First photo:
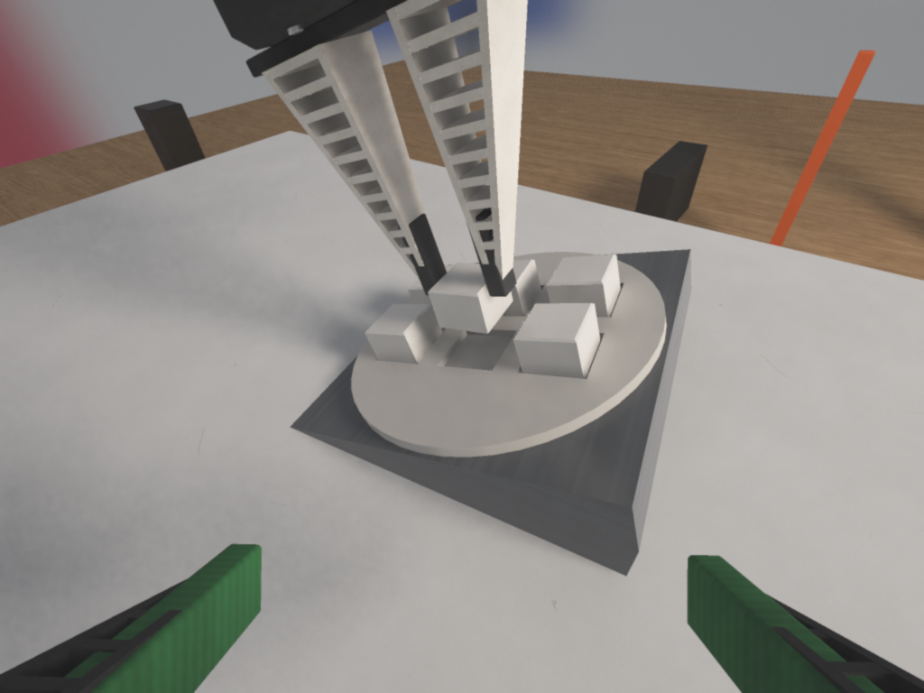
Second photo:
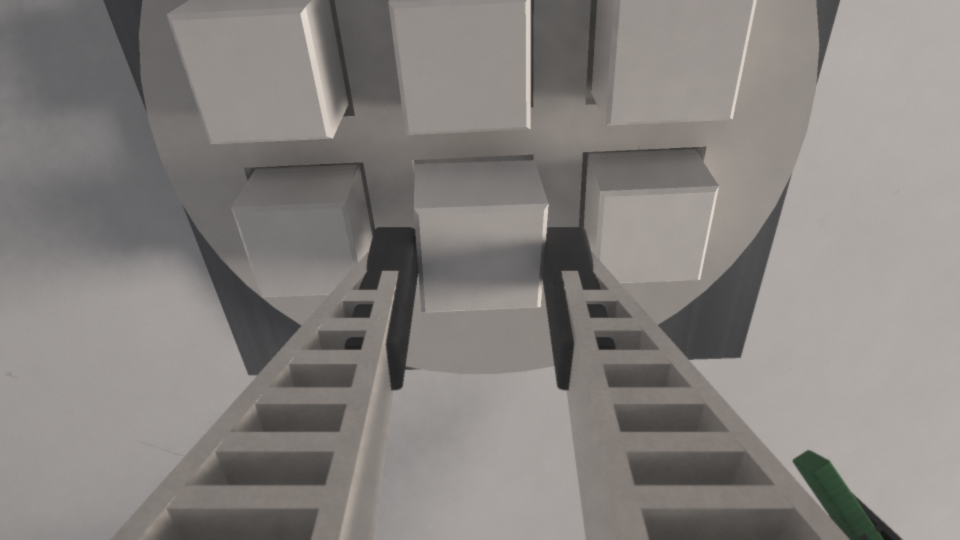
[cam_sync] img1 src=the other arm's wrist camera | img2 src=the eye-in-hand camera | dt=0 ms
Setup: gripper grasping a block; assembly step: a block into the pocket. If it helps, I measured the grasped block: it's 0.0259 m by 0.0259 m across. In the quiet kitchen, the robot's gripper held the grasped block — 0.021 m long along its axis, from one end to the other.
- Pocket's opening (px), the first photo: (477, 347)
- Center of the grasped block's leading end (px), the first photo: (476, 315)
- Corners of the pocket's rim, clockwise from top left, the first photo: (465, 328), (516, 330), (492, 370), (437, 365)
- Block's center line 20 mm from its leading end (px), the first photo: (466, 278)
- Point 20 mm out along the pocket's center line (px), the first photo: (465, 313)
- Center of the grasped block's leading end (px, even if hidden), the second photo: (475, 211)
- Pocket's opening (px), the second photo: (475, 209)
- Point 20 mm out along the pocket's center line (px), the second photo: (475, 254)
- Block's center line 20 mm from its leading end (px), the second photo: (481, 261)
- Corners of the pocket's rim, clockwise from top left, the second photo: (411, 160), (533, 154), (533, 254), (424, 259)
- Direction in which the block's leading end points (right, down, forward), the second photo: [-0.07, -0.59, 0.81]
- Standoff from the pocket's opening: 13.5 mm
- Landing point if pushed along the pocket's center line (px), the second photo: (475, 183)
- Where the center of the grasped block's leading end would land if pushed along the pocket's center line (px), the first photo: (484, 338)
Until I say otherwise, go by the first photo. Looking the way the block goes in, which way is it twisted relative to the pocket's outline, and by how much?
Clockwise, 3°
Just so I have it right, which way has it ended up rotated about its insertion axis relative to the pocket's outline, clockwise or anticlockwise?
Clockwise
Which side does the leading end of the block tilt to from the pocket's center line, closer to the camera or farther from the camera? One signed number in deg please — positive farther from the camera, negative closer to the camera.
3
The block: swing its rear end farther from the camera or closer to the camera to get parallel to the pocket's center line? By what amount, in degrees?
Farther, 3°
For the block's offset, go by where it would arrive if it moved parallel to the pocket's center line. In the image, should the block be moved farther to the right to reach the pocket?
No
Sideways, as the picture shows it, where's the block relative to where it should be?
Too far right
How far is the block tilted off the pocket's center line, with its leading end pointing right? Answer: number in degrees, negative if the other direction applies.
-3
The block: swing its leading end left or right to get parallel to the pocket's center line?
Right
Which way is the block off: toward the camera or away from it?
Away from the camera, 5.9 mm.
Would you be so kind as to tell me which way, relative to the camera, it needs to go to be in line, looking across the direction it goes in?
Toward the camera
